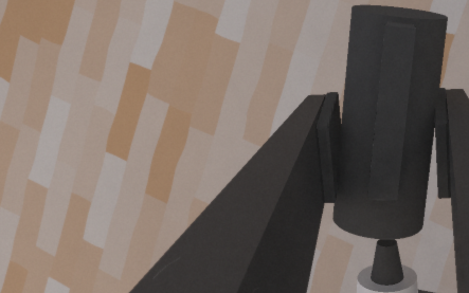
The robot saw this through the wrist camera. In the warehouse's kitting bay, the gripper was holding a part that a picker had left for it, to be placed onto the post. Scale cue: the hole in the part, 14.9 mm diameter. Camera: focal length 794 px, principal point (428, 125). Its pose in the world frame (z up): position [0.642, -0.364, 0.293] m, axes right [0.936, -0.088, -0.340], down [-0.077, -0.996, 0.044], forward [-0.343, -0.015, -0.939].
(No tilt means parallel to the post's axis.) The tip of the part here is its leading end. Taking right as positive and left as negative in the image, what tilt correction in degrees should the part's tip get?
6°
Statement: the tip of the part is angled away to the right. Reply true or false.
false
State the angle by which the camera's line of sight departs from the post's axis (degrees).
64 deg
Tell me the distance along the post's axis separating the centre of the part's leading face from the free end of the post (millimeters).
7 mm
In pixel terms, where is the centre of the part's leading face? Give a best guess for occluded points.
(377, 222)
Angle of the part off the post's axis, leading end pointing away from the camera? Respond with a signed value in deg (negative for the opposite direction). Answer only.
-4
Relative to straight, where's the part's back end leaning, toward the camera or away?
It's leaning away from the camera.
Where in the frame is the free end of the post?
(386, 242)
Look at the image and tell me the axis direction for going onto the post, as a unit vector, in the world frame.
[-0.19, -0.95, -0.25]
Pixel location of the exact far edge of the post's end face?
(386, 237)
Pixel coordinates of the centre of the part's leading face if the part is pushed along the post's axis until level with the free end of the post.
(378, 252)
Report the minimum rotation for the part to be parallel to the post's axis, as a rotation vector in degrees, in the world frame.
[6, -2, 4]
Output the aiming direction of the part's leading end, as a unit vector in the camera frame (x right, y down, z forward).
[-0.11, 0.97, 0.23]
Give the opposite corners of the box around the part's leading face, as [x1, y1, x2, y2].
[332, 206, 422, 240]
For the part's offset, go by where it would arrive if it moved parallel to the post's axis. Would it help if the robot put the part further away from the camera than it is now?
Yes
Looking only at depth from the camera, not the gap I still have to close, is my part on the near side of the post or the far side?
It's on the near side.
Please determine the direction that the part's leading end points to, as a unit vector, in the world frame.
[-0.26, -0.96, -0.14]
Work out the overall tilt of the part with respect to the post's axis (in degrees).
8 deg
